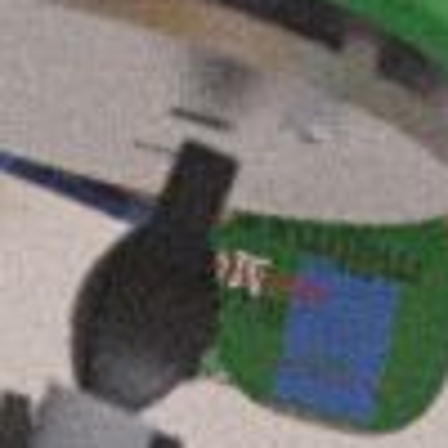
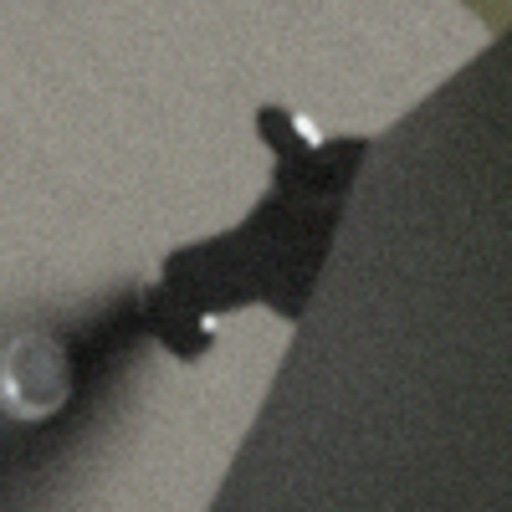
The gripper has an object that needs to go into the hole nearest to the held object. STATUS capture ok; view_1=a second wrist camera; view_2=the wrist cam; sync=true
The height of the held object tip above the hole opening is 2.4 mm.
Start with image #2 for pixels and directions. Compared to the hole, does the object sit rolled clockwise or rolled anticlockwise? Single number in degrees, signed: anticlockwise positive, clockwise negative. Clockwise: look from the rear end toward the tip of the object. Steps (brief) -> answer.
Across its tip, its midline runs from (164, 254) to (205, 317)
Matched to the hole, that would run from (162, 257) to (207, 314)
So it's rolled about 6° clockwise
Answer: -6
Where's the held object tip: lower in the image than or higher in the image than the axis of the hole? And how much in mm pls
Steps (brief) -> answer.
Tip at (184, 285), hole at (177, 320)
Gap along the axis ≈ 2.4 mm
Pushed straight in, it lands at (165, 296)
Its miss has a component of 26.4 px toward the top of the picture
Scale that way ≈ 13.31 px/mm
Offset = 26.4 / 13.31 = 2.0 mm
Answer: Higher, 2.0 mm
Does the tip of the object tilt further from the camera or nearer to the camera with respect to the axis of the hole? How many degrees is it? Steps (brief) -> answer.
If it were straight, the object would be seen about 42° from end-on
It's seen about 46° from end-on
Its rear end leans 46 - 42 = 4° further from the camera, so its tip points nearer to the camera
Answer: Nearer, 4°
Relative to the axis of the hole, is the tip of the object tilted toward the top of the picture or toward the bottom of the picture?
Up
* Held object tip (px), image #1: (212, 151)
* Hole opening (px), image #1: (202, 119)
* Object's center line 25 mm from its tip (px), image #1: (104, 406)
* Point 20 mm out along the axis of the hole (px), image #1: (146, 332)
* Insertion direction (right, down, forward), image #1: [0.26, -0.93, 0.27]
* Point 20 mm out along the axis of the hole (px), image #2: (346, 227)
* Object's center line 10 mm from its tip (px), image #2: (280, 253)
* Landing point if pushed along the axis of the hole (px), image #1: (218, 126)
